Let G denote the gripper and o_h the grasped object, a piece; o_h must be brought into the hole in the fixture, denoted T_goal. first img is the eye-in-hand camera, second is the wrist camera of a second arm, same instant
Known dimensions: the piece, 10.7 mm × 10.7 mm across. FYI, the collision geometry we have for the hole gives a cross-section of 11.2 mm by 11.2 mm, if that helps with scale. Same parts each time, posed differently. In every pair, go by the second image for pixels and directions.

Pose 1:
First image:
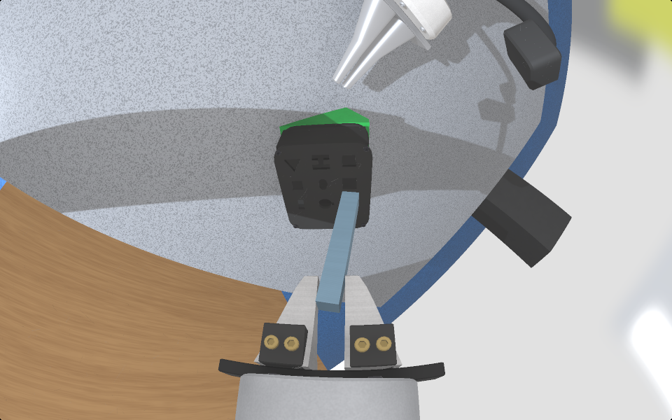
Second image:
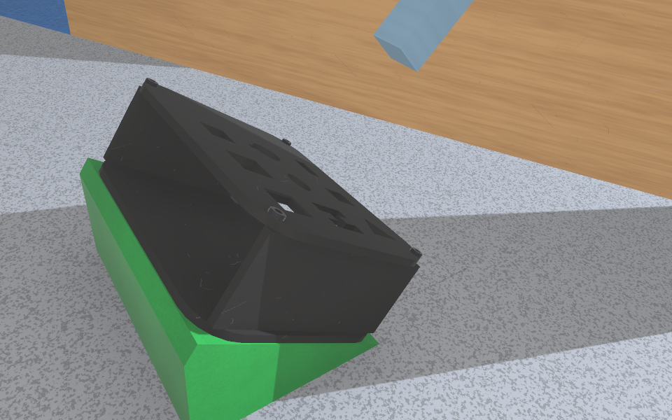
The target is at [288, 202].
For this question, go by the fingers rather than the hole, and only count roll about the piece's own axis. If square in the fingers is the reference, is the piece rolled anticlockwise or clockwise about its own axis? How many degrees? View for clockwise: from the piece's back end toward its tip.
0.0 deg
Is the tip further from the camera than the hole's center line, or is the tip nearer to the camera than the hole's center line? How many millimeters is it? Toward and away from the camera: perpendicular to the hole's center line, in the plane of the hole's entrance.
nearer, 3.3 mm
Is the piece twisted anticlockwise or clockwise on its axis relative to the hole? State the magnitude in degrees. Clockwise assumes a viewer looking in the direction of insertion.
anticlockwise, 0.4 deg
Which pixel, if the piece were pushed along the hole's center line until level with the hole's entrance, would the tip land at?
[297, 211]

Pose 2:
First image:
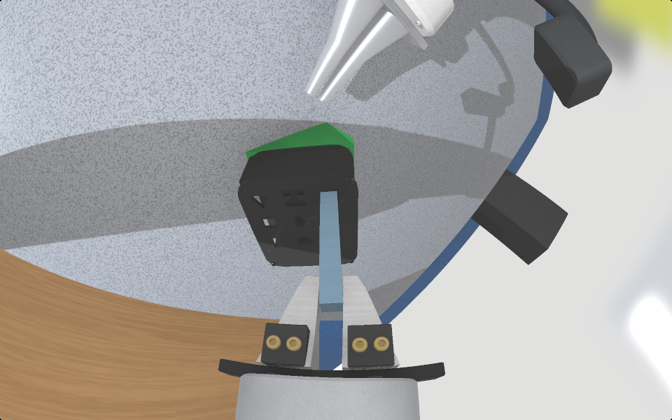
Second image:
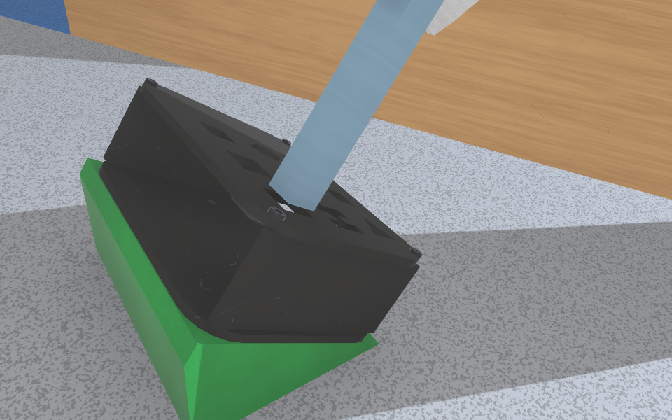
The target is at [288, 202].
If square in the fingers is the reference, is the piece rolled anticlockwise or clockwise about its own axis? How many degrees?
0.0 deg
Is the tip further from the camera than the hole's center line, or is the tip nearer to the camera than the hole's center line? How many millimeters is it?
nearer, 0.1 mm
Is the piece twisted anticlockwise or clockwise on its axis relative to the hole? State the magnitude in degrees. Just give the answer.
0.0 deg
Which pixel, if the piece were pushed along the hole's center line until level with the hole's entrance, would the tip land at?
[288, 202]

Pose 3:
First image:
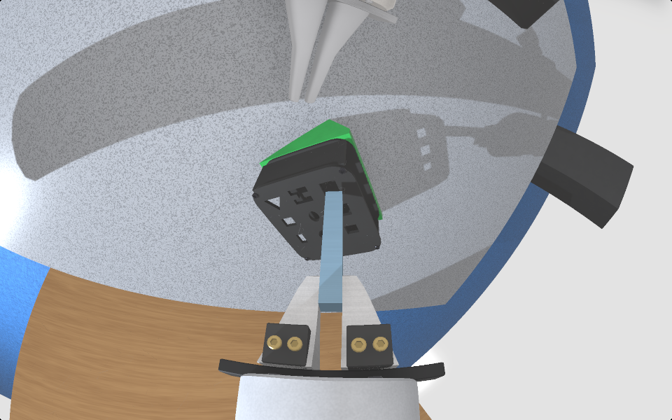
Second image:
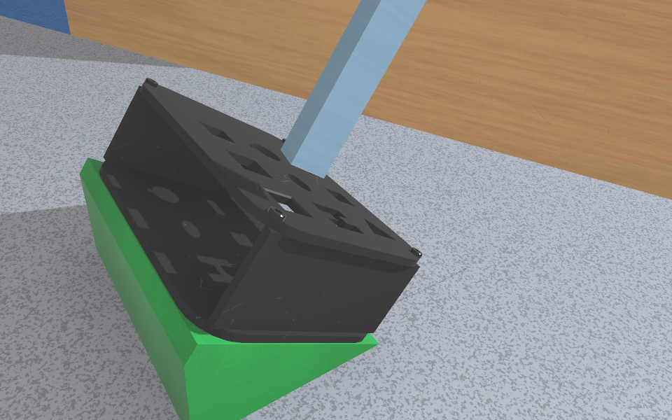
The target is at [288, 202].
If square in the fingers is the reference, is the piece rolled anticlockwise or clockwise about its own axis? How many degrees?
0.0 deg
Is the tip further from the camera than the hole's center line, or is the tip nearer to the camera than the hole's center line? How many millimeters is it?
nearer, 4.5 mm
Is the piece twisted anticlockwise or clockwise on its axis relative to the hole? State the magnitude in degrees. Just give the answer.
clockwise, 18.2 deg
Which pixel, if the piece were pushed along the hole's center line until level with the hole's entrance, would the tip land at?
[279, 201]

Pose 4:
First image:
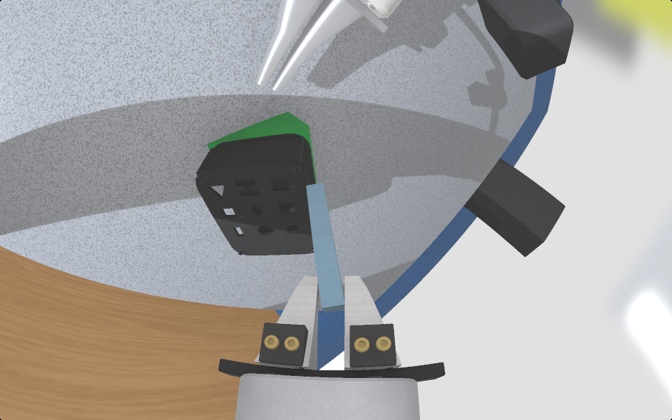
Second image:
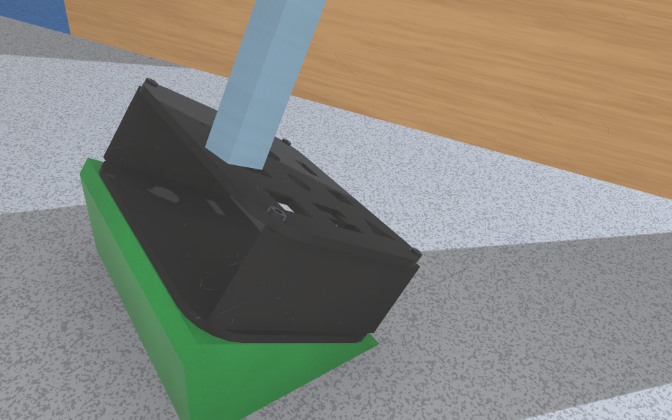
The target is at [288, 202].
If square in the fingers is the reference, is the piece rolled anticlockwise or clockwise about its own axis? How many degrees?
anticlockwise, 2.4 deg
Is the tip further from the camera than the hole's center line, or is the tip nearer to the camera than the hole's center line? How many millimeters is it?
nearer, 16.0 mm
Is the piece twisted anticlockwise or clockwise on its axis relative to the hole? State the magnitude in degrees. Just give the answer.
anticlockwise, 3.2 deg
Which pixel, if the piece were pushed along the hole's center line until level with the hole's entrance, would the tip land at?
[220, 181]

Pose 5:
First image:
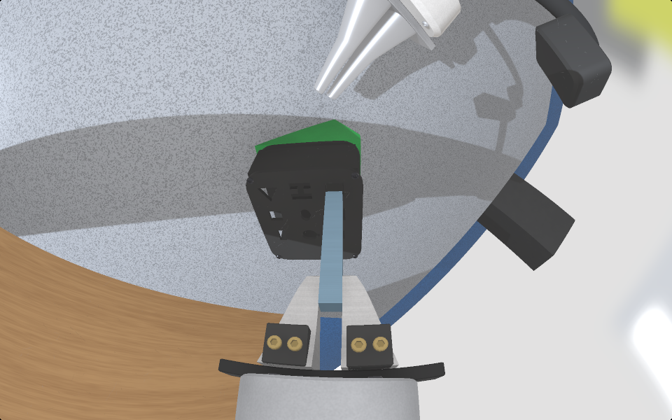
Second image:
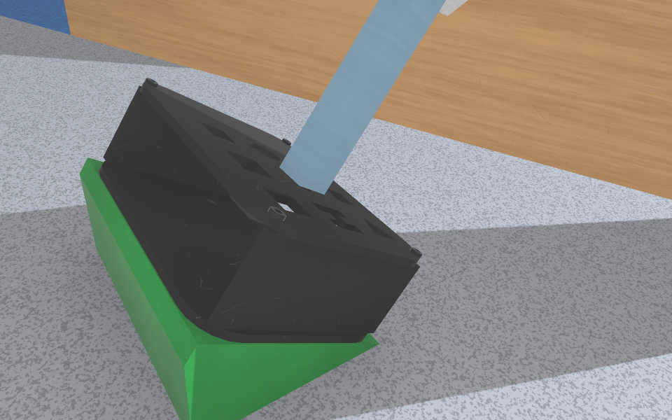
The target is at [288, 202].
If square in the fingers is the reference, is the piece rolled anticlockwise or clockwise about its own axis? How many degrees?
0.0 deg
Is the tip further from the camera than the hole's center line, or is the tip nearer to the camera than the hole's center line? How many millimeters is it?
0.0 mm
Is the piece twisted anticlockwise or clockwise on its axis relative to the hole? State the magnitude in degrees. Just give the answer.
0.0 deg
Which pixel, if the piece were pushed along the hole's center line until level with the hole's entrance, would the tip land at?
[288, 202]
